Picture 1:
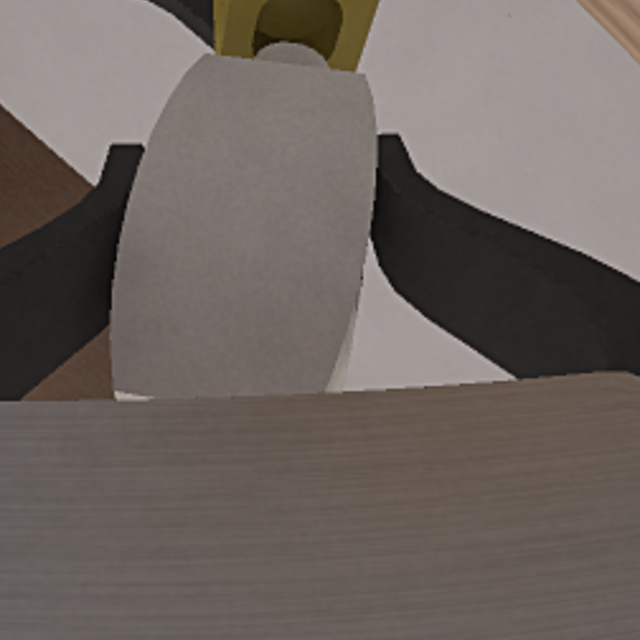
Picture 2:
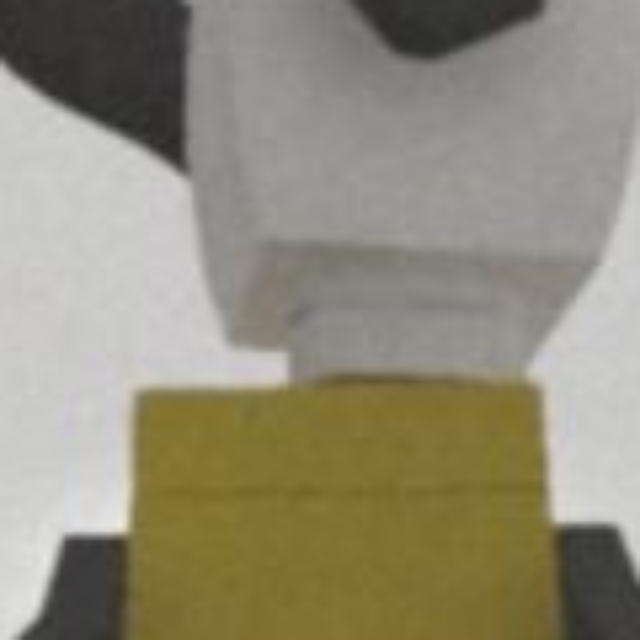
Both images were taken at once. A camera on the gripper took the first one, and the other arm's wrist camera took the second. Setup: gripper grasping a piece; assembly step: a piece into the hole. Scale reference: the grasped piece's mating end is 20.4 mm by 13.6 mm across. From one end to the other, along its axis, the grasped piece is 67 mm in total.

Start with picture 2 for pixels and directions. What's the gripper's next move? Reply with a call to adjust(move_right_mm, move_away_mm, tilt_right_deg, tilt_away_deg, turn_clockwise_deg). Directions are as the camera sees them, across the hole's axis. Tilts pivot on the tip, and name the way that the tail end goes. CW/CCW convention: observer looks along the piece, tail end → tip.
adjust(-6.0, 0.1, -2, 12, 9)
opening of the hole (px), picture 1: [297, 32]
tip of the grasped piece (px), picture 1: [291, 80]
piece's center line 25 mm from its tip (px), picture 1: [267, 197]
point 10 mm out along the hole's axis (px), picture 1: [300, 76]
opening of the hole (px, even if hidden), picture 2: [337, 464]
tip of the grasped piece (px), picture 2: [407, 400]
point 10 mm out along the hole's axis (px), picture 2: [334, 361]
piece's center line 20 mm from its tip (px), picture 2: [405, 184]
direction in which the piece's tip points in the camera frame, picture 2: [0.00, 0.96, -0.27]
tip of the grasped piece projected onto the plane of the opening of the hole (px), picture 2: [410, 460]
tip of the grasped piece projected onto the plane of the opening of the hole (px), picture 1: [289, 55]
